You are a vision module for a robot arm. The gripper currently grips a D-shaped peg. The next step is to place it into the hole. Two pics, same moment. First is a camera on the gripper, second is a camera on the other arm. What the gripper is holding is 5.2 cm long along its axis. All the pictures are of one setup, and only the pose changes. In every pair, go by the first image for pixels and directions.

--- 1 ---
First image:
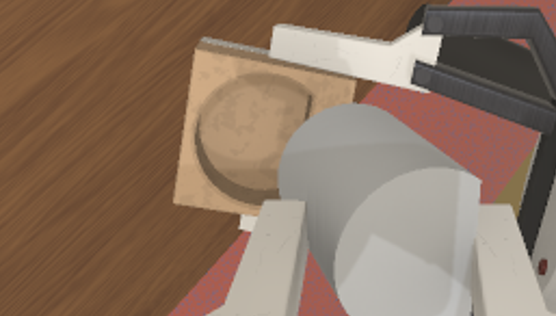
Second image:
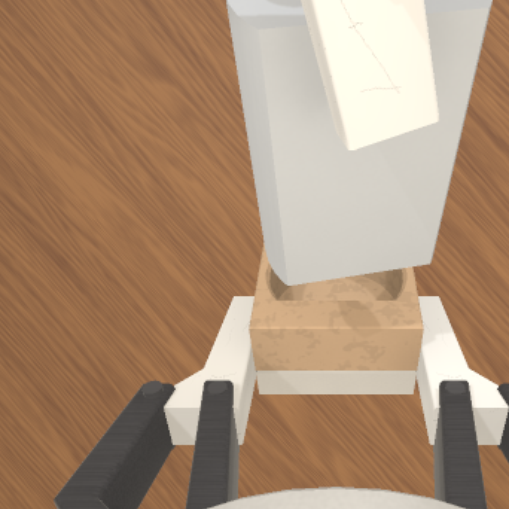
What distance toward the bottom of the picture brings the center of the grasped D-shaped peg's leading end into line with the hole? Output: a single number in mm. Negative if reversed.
-2.0
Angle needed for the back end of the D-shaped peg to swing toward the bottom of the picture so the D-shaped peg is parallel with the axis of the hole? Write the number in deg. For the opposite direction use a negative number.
-2.2
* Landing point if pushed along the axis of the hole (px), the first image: [340, 146]

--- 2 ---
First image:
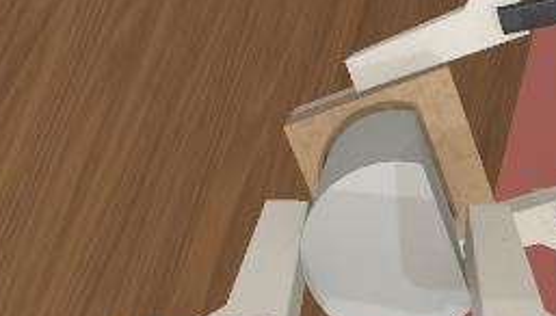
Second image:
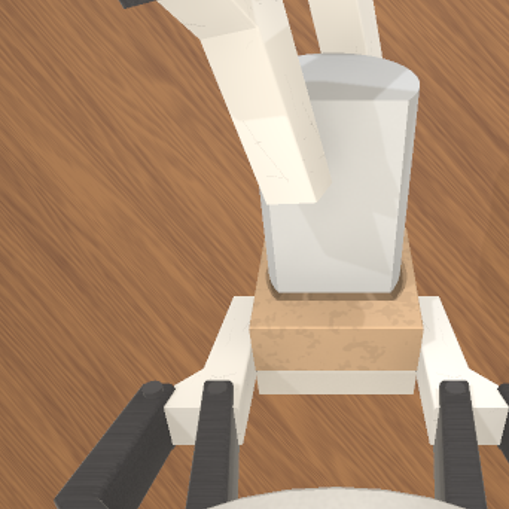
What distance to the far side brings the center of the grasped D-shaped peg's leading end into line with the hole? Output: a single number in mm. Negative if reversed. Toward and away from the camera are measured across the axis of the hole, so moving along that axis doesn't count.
-0.6
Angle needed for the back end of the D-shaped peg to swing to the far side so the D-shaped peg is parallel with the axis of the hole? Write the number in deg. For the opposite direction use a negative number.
0.0
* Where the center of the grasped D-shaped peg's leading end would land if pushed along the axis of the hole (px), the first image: [395, 179]

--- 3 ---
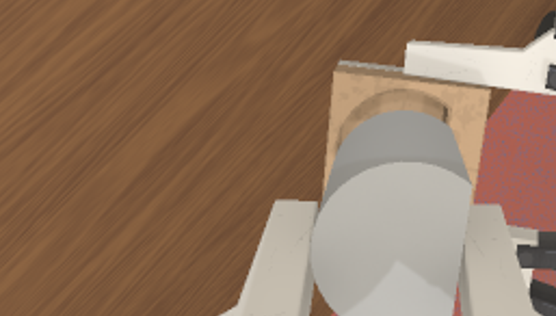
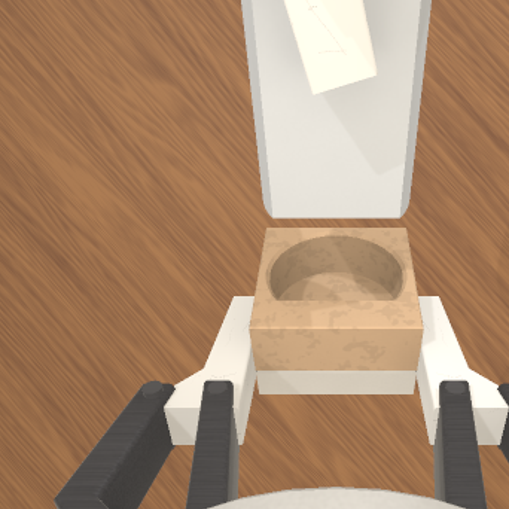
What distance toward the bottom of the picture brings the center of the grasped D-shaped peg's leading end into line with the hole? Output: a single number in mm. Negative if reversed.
0.0
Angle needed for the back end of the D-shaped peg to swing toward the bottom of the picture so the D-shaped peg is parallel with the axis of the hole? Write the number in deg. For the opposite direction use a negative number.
0.0
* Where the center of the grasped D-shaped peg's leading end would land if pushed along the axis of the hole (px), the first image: [401, 157]

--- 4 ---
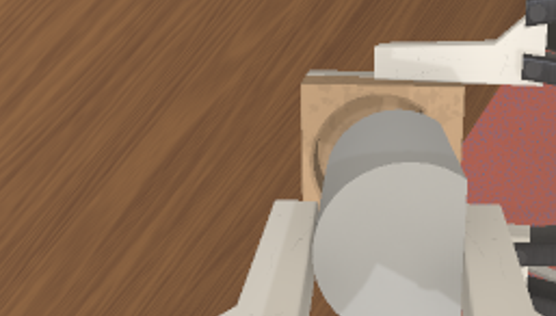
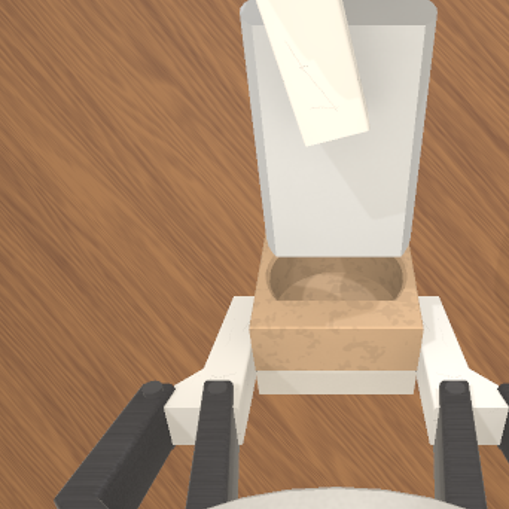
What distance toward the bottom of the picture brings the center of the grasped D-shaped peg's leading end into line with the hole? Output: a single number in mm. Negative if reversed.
0.4
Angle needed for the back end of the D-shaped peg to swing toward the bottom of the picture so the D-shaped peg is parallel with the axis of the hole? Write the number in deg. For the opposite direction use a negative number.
-0.2
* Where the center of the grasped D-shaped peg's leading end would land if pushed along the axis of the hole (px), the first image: [396, 163]

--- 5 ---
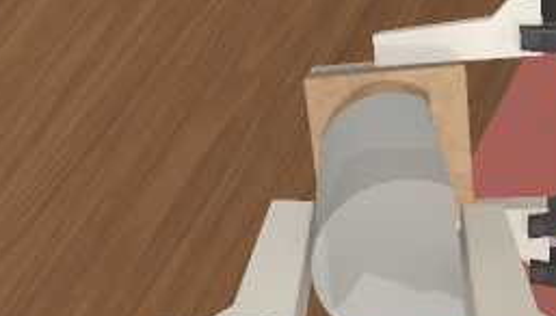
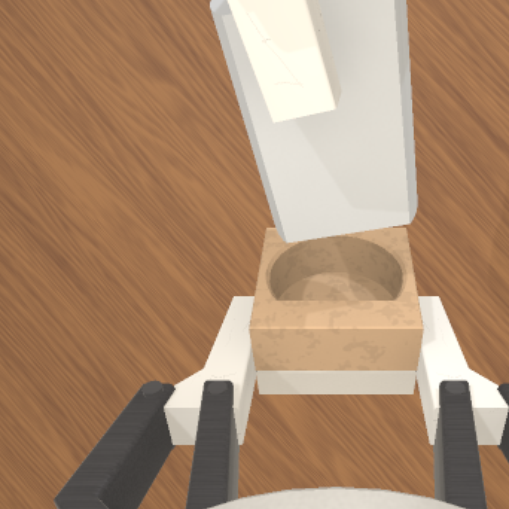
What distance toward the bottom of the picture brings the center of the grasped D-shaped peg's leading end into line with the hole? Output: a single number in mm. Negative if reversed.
2.3
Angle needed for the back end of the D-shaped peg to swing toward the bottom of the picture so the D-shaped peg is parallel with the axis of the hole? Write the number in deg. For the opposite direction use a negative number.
-8.6
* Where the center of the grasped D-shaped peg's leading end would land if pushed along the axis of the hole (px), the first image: [391, 143]

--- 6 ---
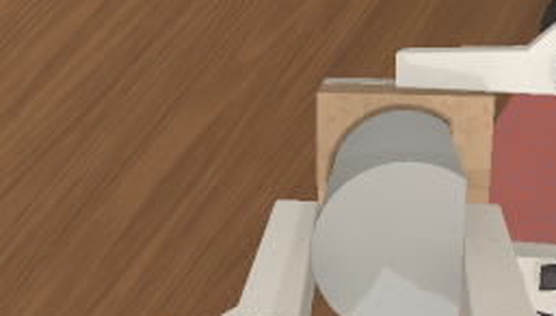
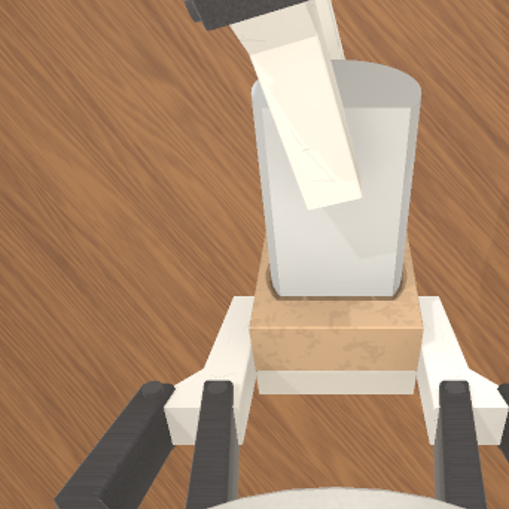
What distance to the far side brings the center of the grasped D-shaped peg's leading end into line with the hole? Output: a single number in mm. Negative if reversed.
0.0
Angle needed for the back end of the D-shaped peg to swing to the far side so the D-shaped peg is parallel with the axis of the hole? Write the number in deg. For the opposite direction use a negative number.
0.0
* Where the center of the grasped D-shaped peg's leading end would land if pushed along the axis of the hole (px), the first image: [403, 181]
